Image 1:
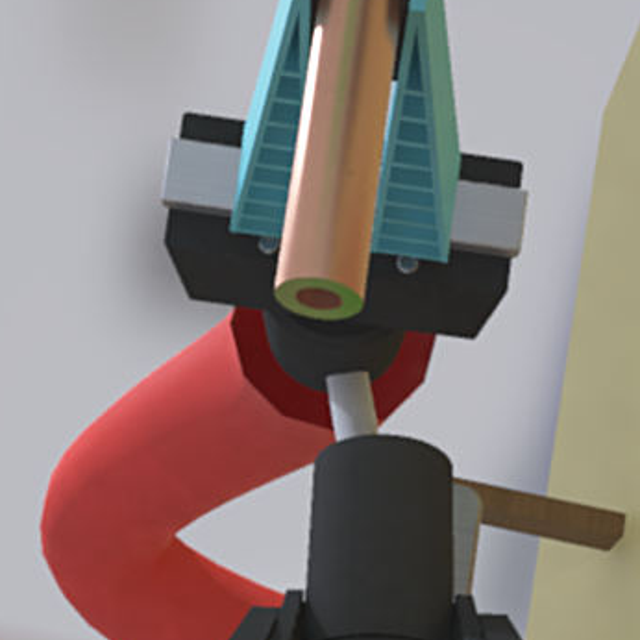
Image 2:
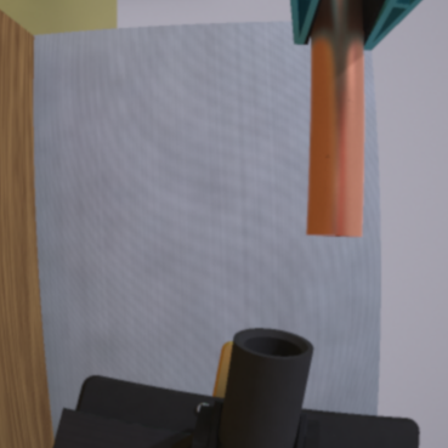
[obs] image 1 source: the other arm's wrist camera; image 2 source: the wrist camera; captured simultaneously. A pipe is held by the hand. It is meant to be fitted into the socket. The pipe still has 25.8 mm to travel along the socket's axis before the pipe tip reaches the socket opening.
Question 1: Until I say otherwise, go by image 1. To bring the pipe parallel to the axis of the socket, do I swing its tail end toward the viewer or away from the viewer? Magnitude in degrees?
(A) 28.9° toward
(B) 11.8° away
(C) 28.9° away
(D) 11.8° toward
B
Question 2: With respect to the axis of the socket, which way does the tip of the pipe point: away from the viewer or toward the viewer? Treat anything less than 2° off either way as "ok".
Away
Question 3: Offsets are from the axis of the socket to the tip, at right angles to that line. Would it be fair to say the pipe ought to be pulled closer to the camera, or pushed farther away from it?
pushed
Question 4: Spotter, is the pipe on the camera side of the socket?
Yes
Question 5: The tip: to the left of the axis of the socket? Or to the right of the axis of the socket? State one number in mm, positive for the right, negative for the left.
-9.9
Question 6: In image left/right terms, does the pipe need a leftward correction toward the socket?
No
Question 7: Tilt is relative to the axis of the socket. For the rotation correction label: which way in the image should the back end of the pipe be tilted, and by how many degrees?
Left, 4.4°
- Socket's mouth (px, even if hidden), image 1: [383, 469]
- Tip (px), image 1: [318, 298]
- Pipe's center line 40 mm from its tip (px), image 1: [352, 57]
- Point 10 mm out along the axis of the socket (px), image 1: [385, 405]
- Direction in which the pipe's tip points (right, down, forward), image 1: [-0.12, 0.96, -0.24]
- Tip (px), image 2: [334, 235]
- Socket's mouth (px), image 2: [273, 342]
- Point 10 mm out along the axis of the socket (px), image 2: [280, 301]
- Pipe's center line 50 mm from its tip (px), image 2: [336, 24]
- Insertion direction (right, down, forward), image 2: [-0.12, 0.99, 0.08]
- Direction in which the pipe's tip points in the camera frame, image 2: [-0.06, 0.99, -0.13]
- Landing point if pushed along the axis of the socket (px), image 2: [315, 344]
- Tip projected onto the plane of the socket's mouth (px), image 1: [308, 458]
